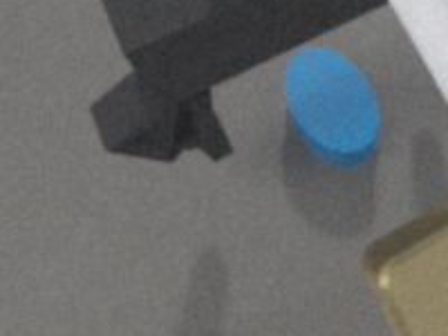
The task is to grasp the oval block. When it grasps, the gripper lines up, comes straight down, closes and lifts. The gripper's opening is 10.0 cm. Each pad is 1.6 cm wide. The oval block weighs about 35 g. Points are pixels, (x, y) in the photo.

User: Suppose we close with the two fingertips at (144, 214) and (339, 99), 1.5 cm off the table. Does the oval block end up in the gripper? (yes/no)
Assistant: no
